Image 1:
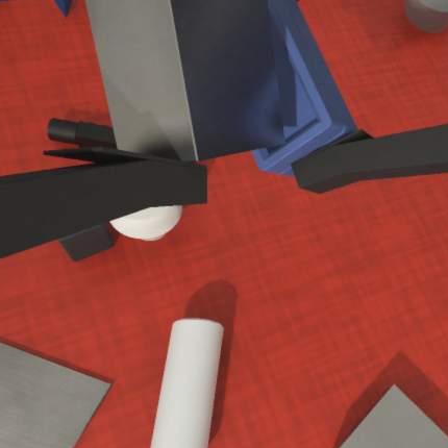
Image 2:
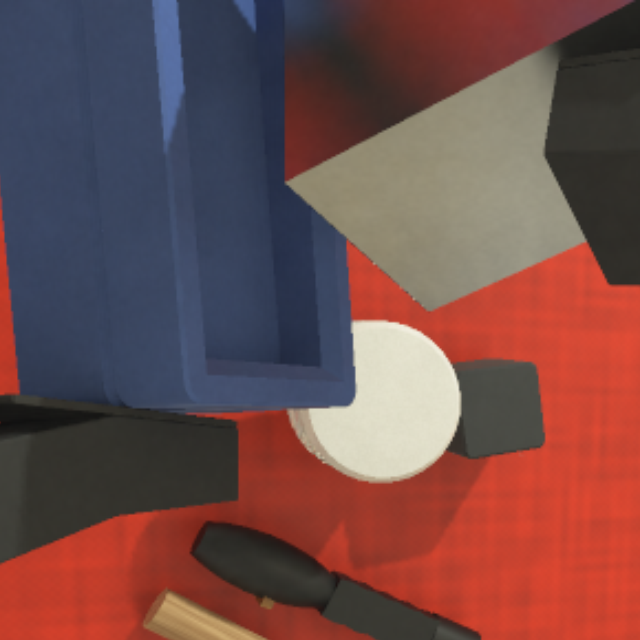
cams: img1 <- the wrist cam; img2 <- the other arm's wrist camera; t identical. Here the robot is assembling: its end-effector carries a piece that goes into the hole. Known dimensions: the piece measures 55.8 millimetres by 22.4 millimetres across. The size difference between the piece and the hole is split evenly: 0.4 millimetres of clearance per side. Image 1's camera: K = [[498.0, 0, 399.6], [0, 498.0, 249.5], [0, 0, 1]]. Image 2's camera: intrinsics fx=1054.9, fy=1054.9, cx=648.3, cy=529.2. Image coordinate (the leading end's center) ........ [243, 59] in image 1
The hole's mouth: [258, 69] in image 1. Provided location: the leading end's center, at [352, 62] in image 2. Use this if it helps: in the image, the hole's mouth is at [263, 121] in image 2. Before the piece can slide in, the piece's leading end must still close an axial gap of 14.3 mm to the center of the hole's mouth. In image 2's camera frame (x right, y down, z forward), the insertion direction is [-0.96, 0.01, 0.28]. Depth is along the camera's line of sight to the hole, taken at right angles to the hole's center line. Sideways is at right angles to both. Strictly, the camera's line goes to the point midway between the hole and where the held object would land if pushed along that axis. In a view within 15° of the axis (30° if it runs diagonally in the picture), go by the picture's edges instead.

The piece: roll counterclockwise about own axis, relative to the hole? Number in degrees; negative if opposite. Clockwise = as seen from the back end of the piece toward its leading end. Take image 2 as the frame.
-28
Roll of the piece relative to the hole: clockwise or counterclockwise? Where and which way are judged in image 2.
clockwise
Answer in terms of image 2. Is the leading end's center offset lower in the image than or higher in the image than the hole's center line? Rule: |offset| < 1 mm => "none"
higher
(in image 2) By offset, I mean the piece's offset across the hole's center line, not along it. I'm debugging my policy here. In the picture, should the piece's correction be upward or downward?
Downward
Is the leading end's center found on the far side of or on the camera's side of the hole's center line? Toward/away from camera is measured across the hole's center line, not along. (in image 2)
camera's side
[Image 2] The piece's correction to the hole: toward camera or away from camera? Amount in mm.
Away from camera, 1.9 mm.
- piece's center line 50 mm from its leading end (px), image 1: [139, 44]
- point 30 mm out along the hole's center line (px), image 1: [197, 38]
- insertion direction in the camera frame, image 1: [0.36, -0.02, 0.93]
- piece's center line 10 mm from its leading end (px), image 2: [427, 20]
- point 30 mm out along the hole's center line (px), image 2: [496, 88]
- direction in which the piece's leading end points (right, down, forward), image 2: [-0.90, 0.31, 0.31]
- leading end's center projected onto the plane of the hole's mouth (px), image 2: [242, 78]
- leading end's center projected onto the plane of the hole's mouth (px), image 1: [270, 73]
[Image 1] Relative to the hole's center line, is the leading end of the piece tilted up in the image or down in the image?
up
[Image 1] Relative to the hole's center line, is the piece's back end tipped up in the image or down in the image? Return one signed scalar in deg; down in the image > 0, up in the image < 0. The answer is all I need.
+9
